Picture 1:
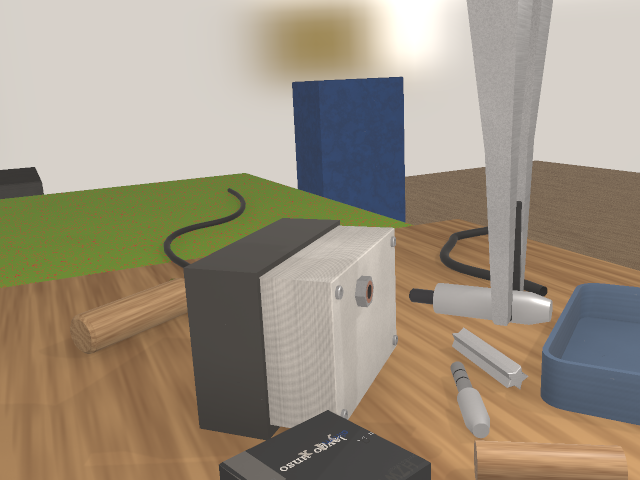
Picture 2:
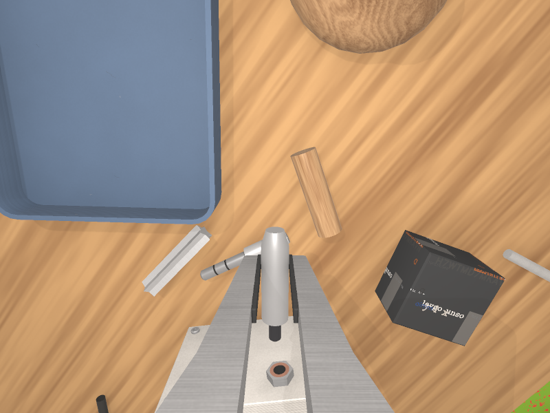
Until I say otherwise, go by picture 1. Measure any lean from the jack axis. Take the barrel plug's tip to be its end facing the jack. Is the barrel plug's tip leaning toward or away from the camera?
It's leaning away from the camera.
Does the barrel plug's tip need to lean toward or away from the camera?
It needs to lean toward the camera.
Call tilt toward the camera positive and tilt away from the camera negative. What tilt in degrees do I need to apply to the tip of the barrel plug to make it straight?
+7°
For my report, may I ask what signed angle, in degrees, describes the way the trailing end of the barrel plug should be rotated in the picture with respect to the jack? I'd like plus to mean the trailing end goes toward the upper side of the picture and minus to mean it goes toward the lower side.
+2°
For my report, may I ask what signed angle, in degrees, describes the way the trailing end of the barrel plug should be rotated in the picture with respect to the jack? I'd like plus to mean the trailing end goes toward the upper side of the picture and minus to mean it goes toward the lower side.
+2°
